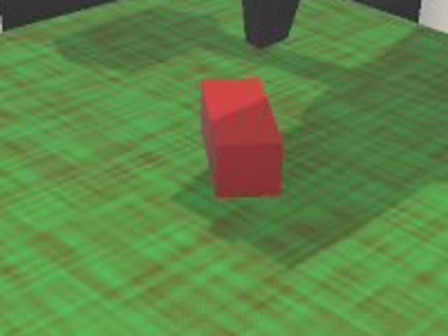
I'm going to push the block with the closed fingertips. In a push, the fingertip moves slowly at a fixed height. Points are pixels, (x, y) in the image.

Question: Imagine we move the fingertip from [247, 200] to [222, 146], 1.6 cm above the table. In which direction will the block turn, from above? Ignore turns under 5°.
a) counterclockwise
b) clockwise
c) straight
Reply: b
